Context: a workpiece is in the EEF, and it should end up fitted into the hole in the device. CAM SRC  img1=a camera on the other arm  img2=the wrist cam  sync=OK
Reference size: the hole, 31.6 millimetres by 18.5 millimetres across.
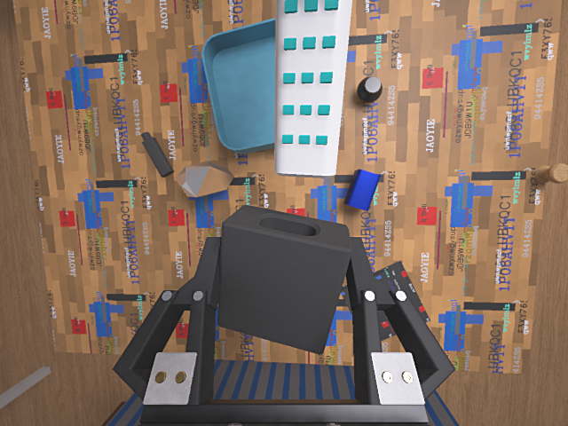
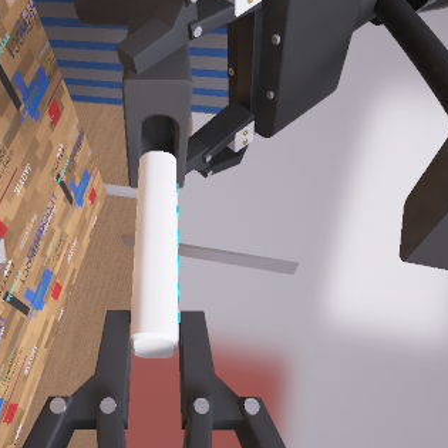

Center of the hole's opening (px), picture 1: (288, 223)
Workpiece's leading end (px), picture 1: (304, 174)
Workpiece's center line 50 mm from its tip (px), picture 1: (310, 59)
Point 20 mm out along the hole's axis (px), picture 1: (293, 188)
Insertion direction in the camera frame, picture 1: [-0.14, 0.93, 0.35]
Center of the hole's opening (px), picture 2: (158, 144)
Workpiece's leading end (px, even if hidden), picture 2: (157, 172)
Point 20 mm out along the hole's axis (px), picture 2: (158, 169)
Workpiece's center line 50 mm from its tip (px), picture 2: (155, 263)
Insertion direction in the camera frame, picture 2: [0.00, -0.82, 0.58]
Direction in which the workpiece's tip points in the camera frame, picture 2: [0.02, -0.88, 0.47]
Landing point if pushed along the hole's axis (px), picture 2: (157, 137)
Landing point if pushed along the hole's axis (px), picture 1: (295, 225)

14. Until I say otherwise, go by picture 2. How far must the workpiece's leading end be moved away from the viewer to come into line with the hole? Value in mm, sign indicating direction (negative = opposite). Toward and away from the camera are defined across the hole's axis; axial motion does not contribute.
4.3

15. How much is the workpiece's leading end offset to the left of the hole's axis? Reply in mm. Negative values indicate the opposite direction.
0.2

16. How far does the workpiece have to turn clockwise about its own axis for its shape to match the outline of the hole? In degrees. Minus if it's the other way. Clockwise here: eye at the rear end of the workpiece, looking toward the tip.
0.0

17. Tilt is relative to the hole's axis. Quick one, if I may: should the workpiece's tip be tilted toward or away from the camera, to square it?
Away

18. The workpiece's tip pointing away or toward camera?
toward
